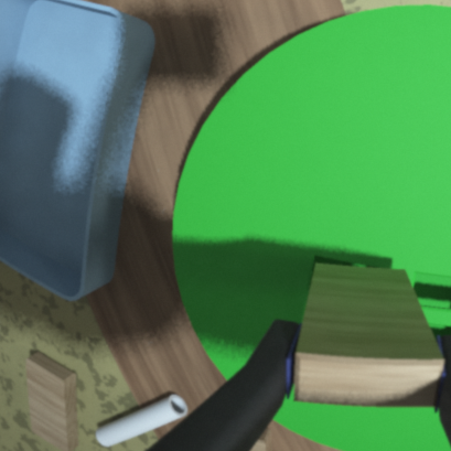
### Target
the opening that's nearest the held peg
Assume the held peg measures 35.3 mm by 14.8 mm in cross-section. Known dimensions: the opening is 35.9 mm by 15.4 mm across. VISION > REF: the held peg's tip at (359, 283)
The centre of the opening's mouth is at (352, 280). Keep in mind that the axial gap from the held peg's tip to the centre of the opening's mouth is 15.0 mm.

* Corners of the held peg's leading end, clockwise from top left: (318, 265), (401, 271), (398, 299), (316, 293)
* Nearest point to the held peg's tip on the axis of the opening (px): (349, 292)
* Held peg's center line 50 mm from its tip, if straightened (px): (348, 339)
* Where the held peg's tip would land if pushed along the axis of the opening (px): (361, 270)
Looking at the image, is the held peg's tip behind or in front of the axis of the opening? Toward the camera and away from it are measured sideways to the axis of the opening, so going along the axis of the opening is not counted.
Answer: In front
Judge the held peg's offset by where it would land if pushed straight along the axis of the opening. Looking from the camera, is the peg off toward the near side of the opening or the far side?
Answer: Near side
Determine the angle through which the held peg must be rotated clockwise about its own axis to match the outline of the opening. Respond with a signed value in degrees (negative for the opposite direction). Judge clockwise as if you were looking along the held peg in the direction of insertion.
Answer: +5
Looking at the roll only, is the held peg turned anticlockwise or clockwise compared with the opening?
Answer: Anticlockwise
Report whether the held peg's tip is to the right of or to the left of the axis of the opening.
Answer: Right
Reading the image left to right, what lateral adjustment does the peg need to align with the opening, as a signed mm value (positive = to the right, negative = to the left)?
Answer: -3 mm
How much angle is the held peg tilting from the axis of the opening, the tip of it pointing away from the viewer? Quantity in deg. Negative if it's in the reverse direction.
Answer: +2
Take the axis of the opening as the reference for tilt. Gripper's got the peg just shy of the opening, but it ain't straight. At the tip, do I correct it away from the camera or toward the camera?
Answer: Toward
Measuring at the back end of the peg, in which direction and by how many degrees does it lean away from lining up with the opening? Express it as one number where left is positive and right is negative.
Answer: -5°
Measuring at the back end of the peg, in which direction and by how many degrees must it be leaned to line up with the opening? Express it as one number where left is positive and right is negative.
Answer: +5°
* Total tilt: 5°
